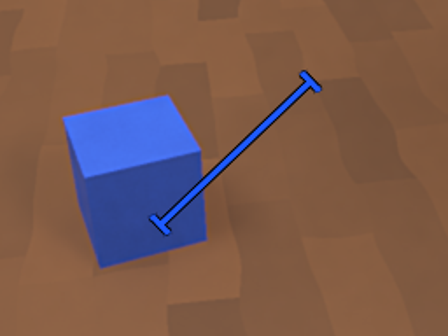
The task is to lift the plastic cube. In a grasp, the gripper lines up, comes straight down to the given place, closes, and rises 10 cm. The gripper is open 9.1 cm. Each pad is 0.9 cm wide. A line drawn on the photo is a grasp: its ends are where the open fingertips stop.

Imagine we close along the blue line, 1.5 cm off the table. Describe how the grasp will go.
A finger catches its edge, and pushes it aside.
